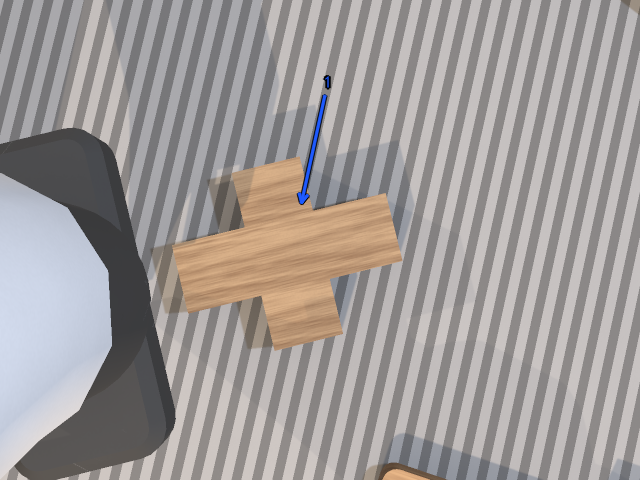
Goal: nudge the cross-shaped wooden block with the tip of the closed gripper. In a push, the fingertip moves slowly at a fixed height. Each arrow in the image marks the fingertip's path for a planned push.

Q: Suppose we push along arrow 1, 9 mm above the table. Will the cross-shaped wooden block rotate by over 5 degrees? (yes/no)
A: yes
